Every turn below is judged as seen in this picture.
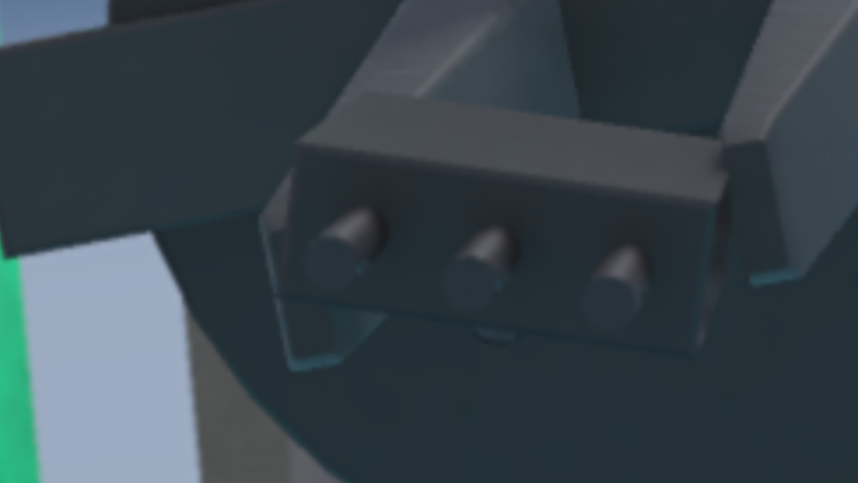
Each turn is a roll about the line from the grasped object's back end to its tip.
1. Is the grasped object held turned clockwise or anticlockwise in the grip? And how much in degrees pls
clockwise, 18.9°
